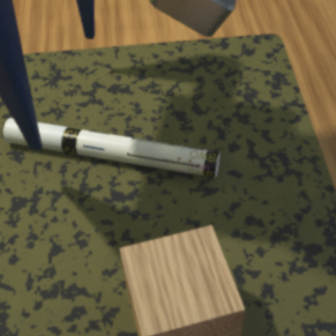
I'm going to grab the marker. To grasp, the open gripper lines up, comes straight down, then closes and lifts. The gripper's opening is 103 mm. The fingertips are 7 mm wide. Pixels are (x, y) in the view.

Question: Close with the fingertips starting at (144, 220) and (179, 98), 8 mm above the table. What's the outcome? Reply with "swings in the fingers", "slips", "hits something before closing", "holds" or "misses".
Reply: holds
